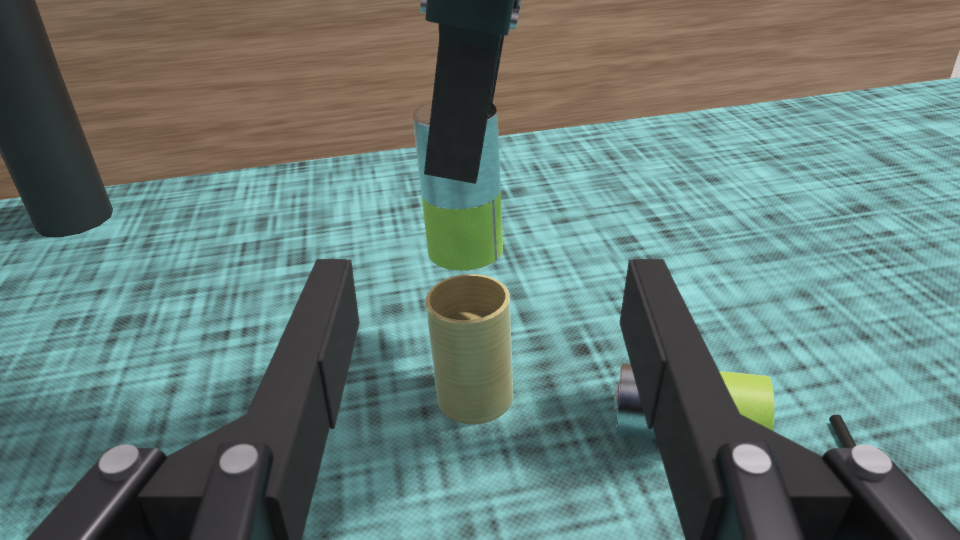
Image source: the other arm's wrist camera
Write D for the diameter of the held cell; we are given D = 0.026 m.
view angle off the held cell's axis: 59°
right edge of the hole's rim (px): (505, 293)
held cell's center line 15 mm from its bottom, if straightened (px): (462, 212)
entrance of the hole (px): (467, 296)
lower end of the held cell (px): (465, 250)
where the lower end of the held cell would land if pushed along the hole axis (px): (468, 290)
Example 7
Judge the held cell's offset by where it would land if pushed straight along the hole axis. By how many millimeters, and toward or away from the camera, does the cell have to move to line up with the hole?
4 mm toward the camera.
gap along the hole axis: 17 mm
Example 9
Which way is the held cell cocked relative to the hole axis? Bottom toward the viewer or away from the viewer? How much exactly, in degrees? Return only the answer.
0°
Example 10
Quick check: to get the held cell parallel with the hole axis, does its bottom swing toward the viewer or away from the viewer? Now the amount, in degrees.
0°
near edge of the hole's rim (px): (469, 319)
